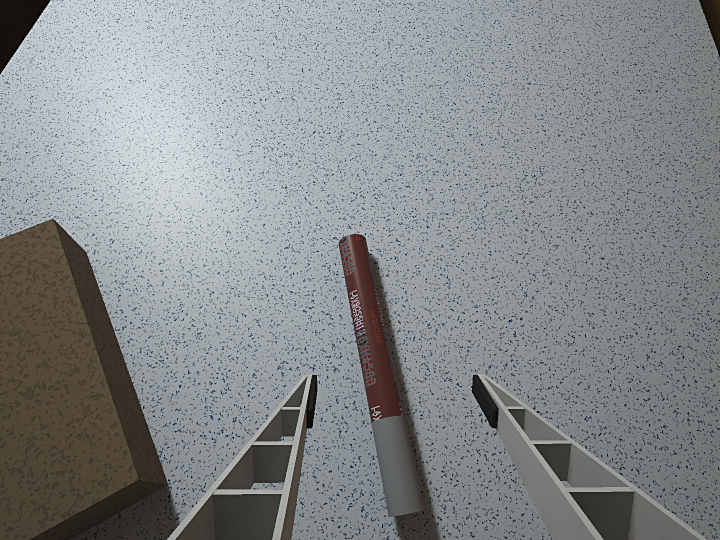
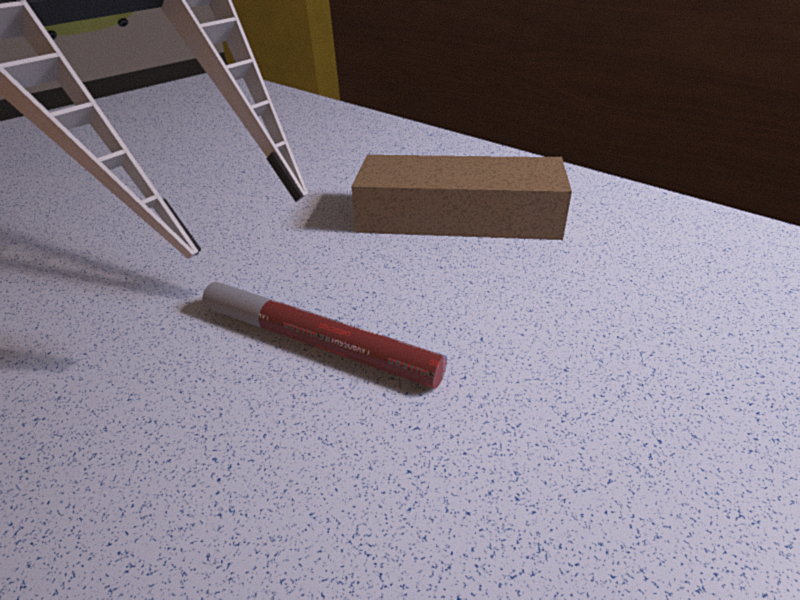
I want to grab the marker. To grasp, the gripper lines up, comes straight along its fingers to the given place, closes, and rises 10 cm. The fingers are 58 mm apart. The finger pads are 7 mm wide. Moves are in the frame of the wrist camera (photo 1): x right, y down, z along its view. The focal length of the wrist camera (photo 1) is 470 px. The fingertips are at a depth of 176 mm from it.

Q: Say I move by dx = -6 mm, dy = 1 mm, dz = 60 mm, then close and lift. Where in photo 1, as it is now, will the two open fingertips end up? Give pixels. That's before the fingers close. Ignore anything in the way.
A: (316, 356) and (431, 356)

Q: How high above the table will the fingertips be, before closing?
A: 9 mm

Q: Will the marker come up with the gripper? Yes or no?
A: Yes

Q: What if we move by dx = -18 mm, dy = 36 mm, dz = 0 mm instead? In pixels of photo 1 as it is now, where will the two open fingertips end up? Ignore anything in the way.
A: (267, 480) and (422, 480)

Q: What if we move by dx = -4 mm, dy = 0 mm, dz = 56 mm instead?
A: (320, 355) and (437, 355)

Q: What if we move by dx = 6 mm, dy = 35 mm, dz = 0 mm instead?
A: (332, 477) and (487, 476)

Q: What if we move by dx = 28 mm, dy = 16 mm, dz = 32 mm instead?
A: (388, 400) and (518, 400)

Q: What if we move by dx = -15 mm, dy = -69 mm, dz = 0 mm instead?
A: (276, 199) and (431, 200)

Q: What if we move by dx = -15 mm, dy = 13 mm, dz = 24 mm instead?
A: (286, 399) and (423, 399)

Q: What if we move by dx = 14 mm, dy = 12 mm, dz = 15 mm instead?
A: (355, 403) and (497, 402)

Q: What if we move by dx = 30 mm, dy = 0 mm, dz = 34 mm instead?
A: (391, 364) and (520, 364)
